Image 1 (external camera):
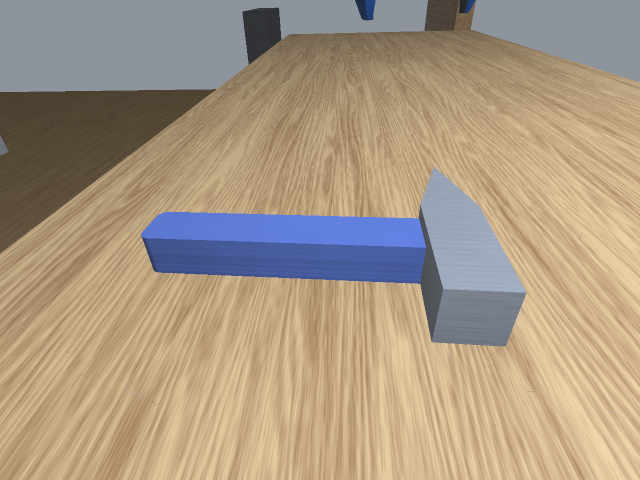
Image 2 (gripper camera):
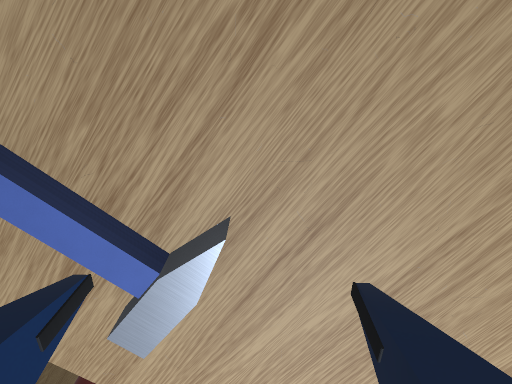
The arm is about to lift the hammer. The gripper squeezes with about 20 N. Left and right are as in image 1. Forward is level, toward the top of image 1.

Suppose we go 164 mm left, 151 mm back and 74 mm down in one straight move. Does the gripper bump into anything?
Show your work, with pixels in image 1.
Path of the gripper's tip: (419, 16) to (50, 278)
Height above the table: 112 mm to 39 mm
Nothing is in the way.
Answer: No.
